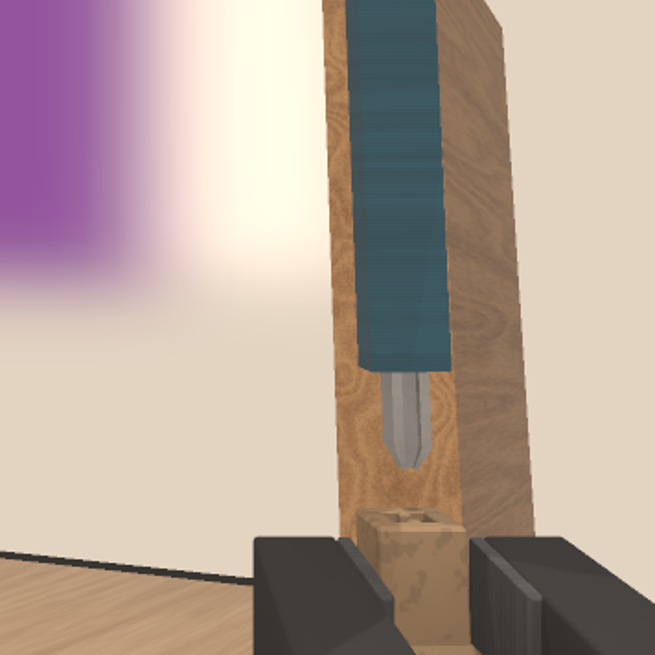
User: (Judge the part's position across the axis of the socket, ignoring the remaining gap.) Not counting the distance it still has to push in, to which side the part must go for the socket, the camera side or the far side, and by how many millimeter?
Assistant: To the camera side, 3.5 mm.

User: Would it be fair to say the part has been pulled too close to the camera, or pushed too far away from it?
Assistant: pushed

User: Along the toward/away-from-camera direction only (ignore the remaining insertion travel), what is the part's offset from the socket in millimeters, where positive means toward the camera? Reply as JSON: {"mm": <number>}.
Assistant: {"mm": -3.5}
